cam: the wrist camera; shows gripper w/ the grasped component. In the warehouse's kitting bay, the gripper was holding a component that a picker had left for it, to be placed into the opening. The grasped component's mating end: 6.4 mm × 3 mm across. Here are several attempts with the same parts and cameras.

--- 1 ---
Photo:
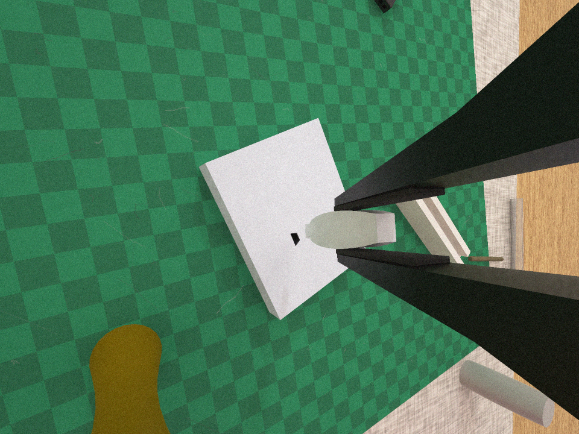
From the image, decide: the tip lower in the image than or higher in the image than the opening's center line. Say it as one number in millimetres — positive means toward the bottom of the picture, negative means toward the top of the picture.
-4

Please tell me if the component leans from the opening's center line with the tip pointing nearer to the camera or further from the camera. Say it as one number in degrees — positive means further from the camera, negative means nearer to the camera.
+16

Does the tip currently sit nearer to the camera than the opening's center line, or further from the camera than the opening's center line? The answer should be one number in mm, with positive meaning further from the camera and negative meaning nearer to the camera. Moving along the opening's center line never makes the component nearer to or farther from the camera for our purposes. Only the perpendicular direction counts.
-4
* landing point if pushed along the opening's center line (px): [290, 229]
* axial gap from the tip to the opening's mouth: 16 mm

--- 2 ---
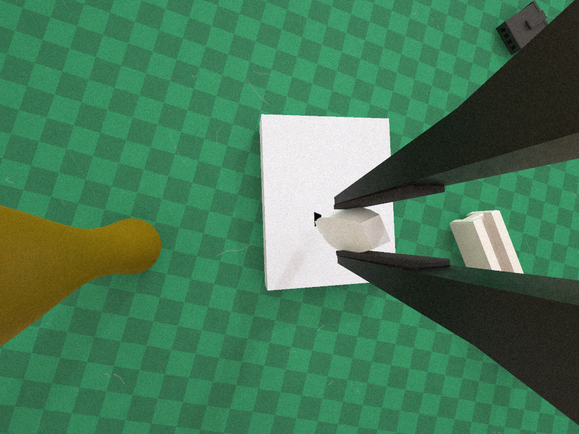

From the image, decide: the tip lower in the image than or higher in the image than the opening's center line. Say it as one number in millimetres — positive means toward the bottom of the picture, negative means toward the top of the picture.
+3

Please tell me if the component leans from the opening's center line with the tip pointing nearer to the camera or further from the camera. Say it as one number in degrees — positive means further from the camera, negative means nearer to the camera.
+4

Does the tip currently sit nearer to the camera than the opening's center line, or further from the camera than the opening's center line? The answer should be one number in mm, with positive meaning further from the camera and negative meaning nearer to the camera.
-2
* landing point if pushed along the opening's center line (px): [315, 226]
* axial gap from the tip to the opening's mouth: 7 mm

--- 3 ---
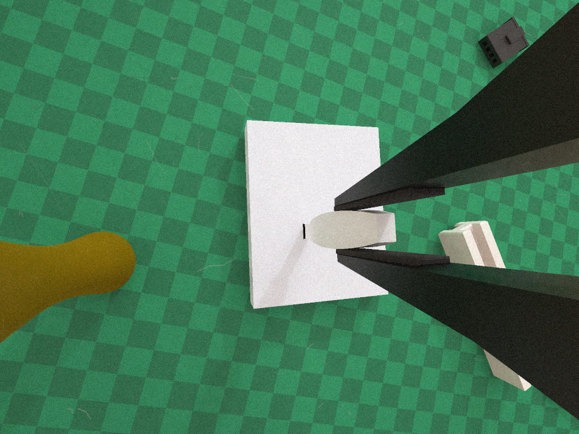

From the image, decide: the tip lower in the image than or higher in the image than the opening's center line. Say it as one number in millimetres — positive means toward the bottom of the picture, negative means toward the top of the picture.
0

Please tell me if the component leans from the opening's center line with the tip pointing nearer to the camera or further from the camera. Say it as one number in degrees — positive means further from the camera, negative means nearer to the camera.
0

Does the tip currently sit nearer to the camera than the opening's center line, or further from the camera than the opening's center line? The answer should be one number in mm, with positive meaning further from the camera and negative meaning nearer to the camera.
0
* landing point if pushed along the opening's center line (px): [306, 231]
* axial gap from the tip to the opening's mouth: 1 mm

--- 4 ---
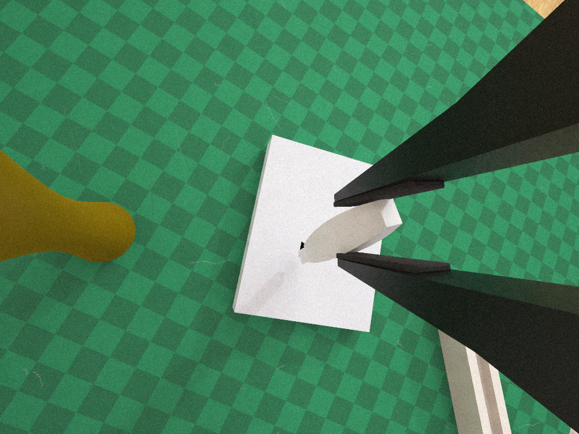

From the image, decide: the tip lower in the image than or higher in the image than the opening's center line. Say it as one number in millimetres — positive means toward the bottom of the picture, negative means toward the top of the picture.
+4

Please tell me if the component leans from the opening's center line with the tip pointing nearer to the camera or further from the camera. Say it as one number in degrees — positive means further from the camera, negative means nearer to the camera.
-3

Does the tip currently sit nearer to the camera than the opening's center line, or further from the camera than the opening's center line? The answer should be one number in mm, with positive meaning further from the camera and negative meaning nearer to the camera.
-3
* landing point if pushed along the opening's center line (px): [298, 257]
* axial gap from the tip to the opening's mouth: 6 mm

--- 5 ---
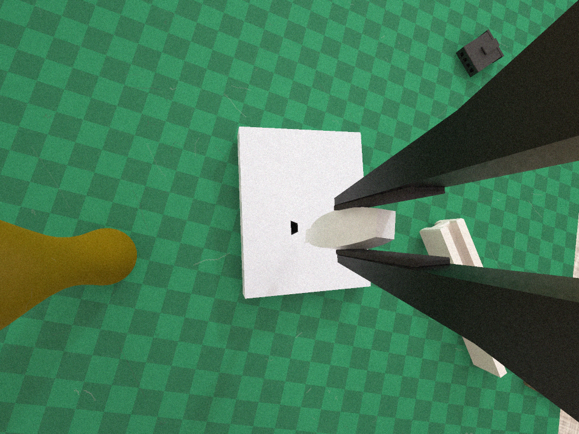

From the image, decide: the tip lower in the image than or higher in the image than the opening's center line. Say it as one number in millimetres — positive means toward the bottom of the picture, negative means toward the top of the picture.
+5

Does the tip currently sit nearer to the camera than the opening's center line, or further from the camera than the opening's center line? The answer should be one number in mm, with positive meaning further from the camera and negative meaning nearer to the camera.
+2
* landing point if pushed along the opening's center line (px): [299, 236]
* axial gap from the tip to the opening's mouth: 14 mm

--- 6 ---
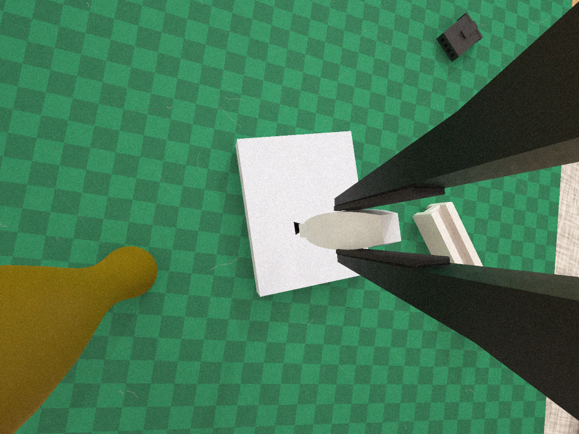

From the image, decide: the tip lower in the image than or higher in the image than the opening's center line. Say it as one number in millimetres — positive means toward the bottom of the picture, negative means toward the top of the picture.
+1

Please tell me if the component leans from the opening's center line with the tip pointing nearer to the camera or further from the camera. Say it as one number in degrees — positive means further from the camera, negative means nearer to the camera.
-4

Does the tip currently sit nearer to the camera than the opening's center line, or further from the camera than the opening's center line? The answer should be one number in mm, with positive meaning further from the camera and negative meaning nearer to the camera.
-5
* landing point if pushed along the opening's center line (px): [288, 230]
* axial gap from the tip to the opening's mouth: 26 mm

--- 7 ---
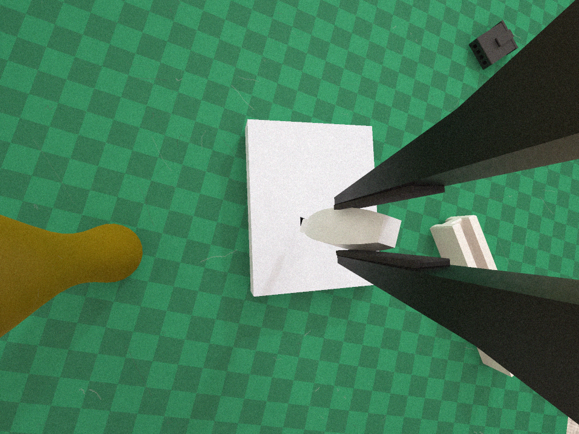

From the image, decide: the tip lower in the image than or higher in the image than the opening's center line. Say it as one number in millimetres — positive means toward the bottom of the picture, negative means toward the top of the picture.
+1

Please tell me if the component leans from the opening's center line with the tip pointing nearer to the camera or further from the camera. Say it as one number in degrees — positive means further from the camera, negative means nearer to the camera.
-3

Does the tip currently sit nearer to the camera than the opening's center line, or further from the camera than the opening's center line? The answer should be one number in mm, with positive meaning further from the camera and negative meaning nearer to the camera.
-3
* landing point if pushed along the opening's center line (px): [298, 226]
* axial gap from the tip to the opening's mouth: 9 mm

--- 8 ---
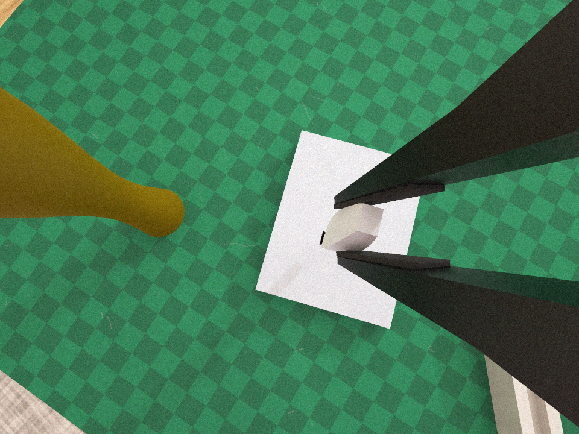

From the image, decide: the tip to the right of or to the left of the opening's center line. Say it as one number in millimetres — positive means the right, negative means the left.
-1

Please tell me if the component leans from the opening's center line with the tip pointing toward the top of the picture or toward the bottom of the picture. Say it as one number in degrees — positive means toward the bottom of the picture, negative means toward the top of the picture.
+2

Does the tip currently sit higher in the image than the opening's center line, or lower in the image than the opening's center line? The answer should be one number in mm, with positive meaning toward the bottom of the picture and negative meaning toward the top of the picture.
+2
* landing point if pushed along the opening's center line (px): [323, 243]

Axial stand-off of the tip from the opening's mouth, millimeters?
Unclear when looking along the axis: about 2 to 17 mm. A look from the side would settle it.
